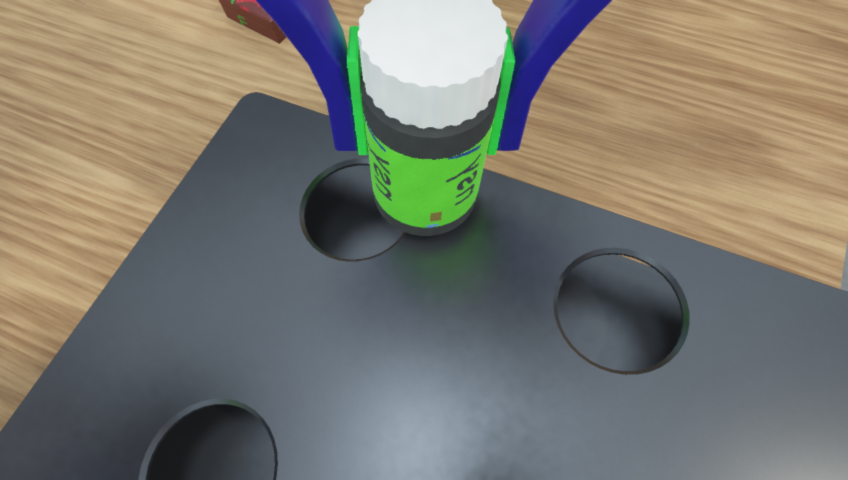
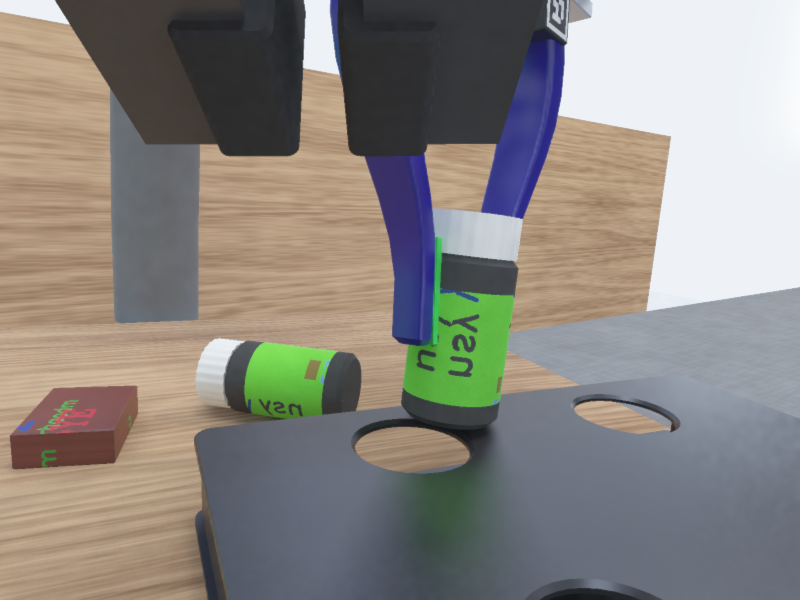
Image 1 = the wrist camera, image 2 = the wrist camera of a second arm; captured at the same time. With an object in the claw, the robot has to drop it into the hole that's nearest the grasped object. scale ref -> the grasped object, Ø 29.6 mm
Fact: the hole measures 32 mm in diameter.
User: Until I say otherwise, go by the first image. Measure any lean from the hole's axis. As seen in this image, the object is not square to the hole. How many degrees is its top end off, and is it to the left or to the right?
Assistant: 6 degrees, to the right
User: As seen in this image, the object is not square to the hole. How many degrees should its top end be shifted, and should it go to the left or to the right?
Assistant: 6 degrees, to the left
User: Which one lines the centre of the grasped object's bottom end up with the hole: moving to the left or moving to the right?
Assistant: Left
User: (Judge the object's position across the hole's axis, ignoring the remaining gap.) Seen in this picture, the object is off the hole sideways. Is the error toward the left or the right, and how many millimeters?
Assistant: Toward the right, 20.3 mm
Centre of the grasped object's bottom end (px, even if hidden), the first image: [425, 192]
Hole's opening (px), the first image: [356, 207]
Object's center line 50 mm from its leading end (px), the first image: [430, 70]
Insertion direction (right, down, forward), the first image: [0.07, 0.42, 0.90]
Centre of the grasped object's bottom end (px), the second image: [448, 414]
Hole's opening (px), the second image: [412, 443]
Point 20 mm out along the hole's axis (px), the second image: [417, 374]
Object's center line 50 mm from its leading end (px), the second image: [469, 252]
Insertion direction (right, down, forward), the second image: [-0.06, 0.98, 0.19]
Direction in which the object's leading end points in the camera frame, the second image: [-0.12, 0.99, 0.11]
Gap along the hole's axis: 1.9 mm
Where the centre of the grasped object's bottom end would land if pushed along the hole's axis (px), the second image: [447, 420]
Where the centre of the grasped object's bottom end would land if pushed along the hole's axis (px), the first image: [425, 196]
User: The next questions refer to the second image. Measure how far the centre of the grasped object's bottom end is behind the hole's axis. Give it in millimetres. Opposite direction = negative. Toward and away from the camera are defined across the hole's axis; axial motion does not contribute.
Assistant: 18.0
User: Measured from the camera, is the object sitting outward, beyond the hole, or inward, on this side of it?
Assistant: Outward
